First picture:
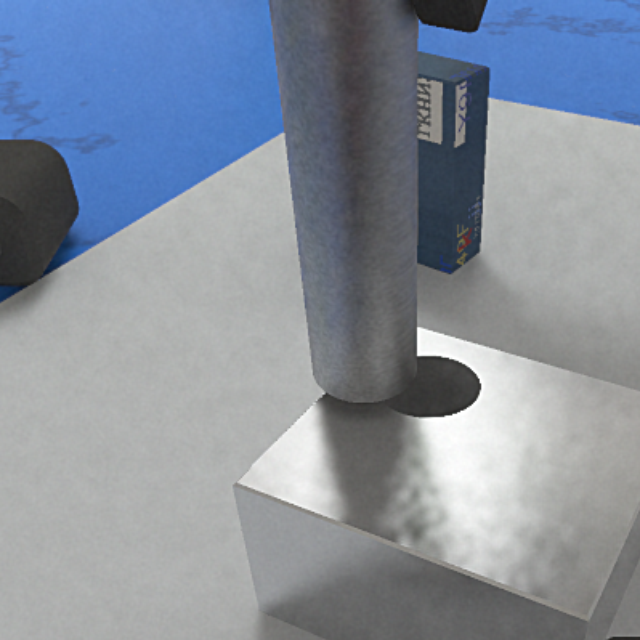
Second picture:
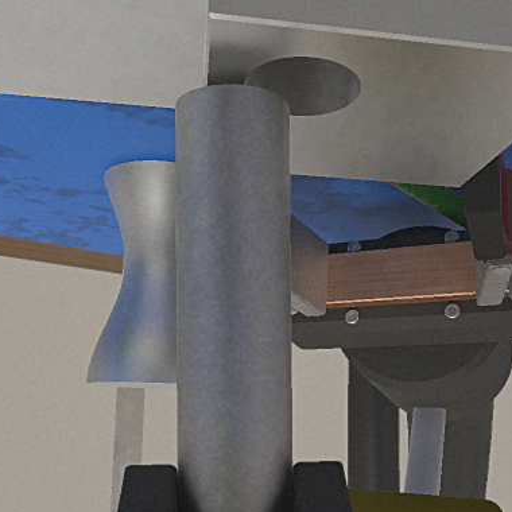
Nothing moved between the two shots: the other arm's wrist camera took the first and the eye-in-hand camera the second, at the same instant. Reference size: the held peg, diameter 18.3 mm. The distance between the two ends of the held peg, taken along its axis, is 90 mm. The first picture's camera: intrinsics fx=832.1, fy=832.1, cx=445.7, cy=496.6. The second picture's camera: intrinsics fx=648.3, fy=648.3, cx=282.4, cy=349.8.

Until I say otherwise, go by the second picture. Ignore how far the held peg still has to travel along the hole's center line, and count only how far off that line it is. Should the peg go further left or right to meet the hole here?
right
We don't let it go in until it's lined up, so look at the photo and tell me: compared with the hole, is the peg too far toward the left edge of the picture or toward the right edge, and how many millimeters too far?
Toward the left edge, 11 mm
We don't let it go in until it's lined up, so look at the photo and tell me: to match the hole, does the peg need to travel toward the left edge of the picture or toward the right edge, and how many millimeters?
Toward the right edge, 11 mm
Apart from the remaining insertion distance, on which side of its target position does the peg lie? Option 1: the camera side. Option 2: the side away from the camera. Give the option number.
2
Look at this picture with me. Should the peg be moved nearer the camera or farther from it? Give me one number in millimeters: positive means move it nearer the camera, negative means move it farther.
+2 mm
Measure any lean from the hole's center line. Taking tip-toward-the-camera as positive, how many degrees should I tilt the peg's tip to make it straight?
-4 degrees
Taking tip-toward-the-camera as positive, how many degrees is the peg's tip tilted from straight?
4 degrees
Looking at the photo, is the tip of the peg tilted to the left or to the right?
To the left.
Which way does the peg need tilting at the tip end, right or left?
Right
